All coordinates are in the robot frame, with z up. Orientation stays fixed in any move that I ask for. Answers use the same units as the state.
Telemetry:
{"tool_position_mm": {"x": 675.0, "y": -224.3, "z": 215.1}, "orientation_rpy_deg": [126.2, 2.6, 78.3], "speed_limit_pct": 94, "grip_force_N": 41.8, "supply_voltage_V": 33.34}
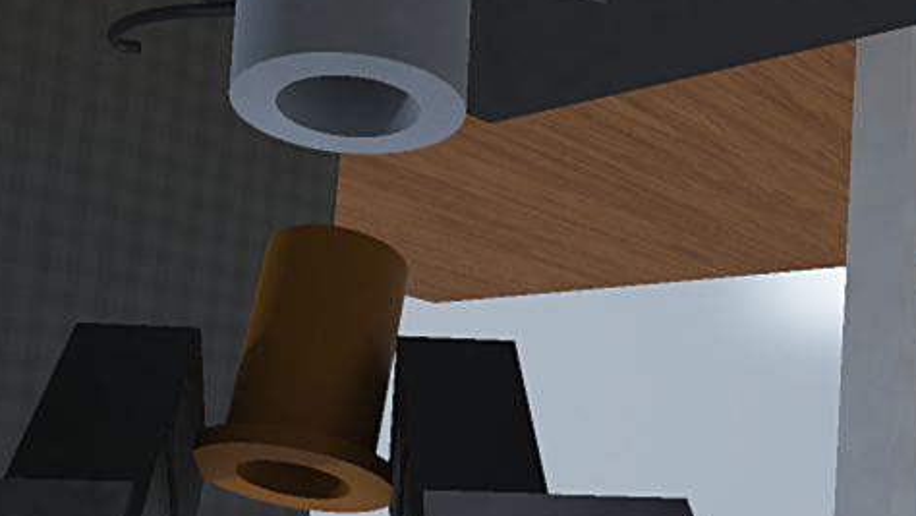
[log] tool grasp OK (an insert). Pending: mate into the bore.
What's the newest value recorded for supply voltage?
33.34 V
